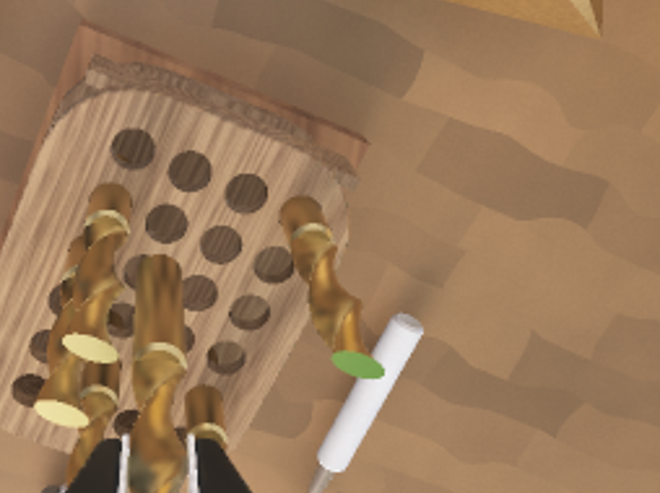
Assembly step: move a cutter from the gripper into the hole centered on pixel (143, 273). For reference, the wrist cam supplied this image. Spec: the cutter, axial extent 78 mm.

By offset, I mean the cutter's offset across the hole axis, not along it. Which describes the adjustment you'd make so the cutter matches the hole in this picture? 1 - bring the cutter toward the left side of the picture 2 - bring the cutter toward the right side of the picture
1
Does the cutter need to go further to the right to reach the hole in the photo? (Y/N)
N
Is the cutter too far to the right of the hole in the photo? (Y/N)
Y
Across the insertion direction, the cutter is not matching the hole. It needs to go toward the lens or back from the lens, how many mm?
Back from the lens, 8.0 mm.
